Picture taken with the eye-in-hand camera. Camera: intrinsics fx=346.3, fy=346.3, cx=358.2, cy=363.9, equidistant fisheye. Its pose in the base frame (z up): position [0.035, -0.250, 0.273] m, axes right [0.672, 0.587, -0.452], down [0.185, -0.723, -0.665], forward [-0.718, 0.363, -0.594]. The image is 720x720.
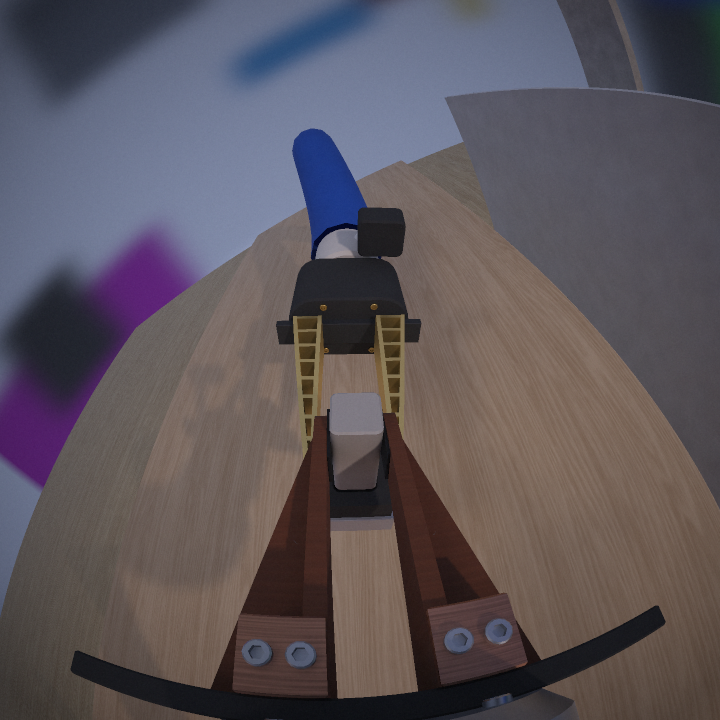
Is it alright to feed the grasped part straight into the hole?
Yes. It's lined up and straight, so push it straight in.
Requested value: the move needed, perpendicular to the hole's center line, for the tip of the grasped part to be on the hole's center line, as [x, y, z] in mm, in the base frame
[-0.2, 0.1, 0.0]
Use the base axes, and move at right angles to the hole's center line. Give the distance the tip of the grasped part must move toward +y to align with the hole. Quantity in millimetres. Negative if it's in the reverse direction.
+0.1
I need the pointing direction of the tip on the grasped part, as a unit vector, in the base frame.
[-0.39, -0.27, -0.88]
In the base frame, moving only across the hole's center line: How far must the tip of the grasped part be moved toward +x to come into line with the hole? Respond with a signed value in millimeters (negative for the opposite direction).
-0.2
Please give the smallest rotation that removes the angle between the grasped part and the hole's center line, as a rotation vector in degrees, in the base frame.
[0, 0, 0]
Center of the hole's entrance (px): [354, 472]
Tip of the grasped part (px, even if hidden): [354, 472]
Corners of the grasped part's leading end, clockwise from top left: [336, 456], [372, 455], [374, 488], [336, 489]
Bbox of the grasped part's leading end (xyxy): [336, 455, 374, 489]
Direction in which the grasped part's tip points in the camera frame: [-0.02, 0.71, 0.71]
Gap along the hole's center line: 0.8 mm
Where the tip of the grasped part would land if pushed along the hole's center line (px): [354, 472]
